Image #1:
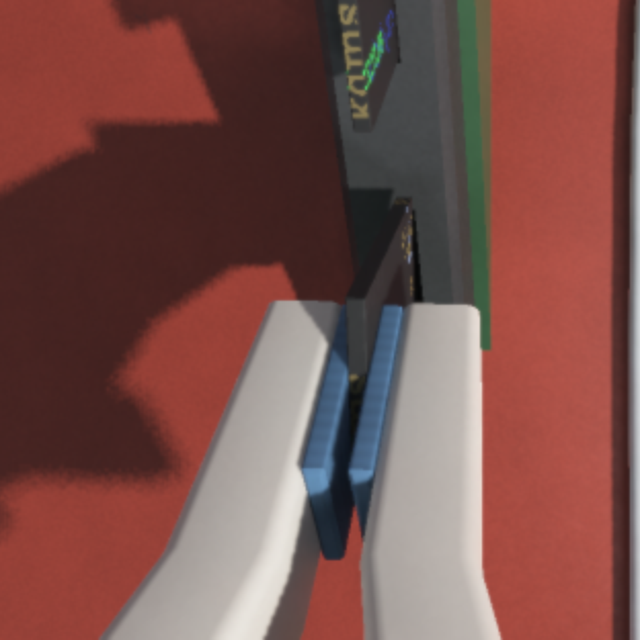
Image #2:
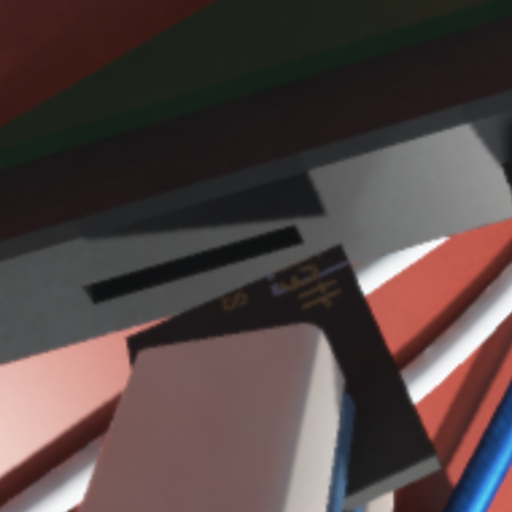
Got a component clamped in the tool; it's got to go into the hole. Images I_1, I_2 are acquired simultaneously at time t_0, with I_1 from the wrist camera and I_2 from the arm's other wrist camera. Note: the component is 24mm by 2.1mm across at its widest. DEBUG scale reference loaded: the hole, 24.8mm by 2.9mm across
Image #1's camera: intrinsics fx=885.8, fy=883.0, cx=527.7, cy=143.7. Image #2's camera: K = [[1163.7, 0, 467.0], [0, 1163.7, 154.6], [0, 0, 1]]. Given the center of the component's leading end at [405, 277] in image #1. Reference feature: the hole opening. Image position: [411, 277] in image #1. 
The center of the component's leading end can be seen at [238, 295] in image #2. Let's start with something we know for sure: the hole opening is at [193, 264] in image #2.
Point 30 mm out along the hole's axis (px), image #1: [378, 433]
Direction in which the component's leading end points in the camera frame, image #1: [0.03, -0.27, 0.96]
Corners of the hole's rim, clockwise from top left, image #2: [81, 286], [295, 224], [304, 243], [93, 304]
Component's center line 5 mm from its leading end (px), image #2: [246, 324]
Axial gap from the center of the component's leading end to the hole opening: 7 mm
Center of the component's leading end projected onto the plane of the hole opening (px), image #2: [241, 254]
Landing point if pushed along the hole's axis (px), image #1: [412, 249]

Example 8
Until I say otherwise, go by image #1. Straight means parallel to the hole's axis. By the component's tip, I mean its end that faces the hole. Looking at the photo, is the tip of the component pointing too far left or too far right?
It's pointing too far right.

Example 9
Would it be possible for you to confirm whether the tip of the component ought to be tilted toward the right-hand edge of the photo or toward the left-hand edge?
It ought to be tilted toward the left-hand edge.

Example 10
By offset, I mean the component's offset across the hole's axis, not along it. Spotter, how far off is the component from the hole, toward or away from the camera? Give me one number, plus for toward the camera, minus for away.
+5 mm

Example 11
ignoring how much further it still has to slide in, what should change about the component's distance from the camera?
make it farther

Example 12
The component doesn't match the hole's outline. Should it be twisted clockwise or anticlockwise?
anticlockwise

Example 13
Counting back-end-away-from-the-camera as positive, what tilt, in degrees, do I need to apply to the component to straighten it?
13.9 degrees

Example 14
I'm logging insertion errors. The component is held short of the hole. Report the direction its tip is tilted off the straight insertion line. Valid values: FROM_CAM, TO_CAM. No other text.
FROM_CAM
